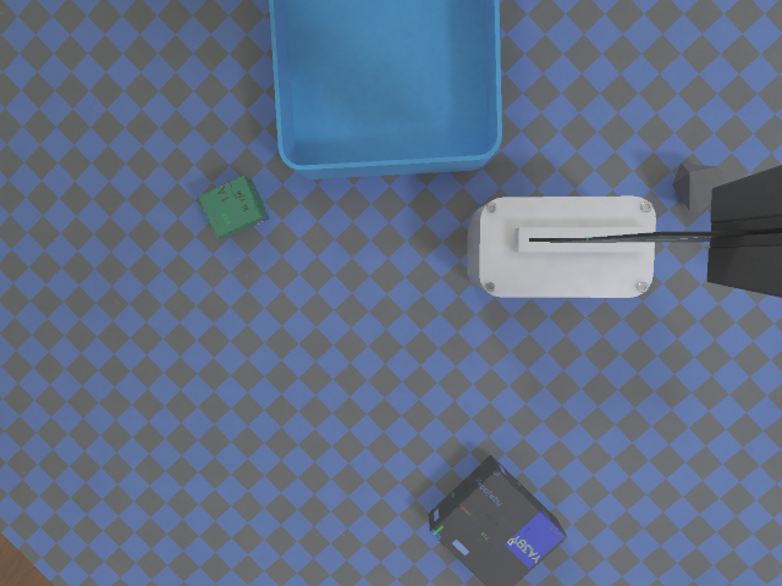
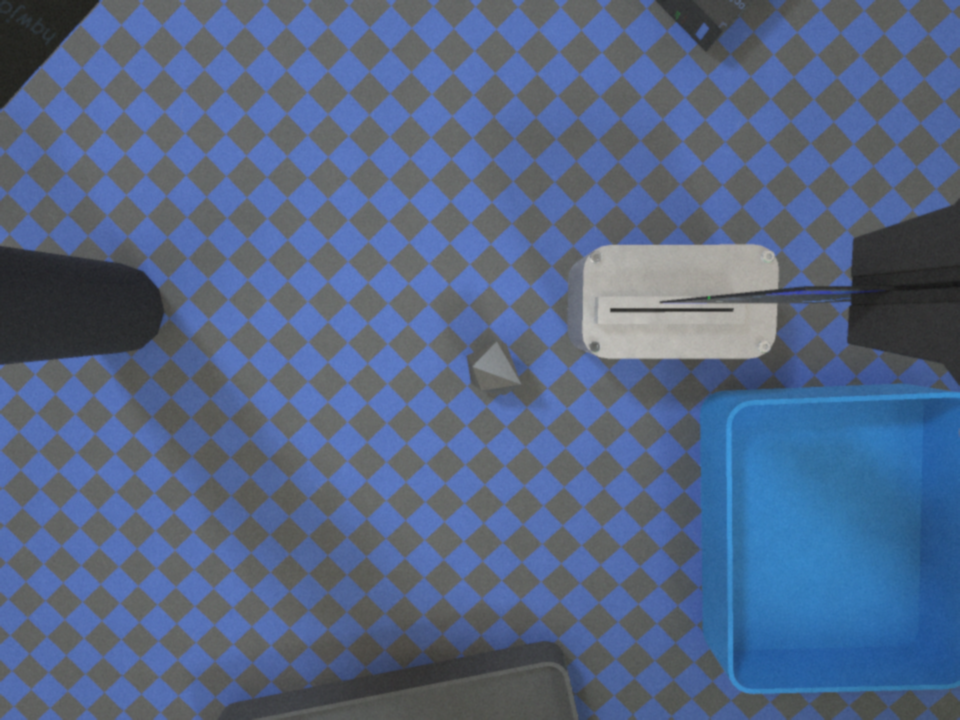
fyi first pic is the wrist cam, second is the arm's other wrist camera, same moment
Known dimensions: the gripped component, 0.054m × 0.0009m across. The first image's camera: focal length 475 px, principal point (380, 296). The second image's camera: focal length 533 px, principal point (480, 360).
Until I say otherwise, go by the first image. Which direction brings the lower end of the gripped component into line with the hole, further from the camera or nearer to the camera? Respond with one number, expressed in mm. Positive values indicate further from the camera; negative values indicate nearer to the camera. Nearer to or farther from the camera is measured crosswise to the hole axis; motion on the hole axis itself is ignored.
6
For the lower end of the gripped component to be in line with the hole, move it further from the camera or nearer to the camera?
Further
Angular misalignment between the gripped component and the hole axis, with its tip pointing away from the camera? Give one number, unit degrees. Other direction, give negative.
1
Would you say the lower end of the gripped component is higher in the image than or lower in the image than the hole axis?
Lower
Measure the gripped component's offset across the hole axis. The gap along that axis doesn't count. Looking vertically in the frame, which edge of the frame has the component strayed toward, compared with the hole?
The bottom edge
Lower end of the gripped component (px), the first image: (619, 241)
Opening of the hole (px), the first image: (584, 239)
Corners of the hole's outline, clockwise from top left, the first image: (530, 238), (640, 237), (640, 241), (530, 241)
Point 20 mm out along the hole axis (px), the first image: (601, 238)
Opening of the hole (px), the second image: (671, 310)
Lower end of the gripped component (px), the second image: (736, 302)
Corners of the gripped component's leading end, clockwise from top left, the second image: (663, 301), (810, 300), (810, 303), (663, 303)
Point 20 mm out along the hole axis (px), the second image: (687, 309)
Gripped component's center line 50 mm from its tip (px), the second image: (827, 296)
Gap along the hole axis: 52 mm
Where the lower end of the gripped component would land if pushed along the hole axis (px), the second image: (683, 305)
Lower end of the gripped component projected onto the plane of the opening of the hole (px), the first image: (573, 244)
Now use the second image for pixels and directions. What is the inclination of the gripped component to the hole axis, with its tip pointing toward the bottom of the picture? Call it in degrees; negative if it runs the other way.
0
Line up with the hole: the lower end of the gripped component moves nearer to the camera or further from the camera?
Nearer
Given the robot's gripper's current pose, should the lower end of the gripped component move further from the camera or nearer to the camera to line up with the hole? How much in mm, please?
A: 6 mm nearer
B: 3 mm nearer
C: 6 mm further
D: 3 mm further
A
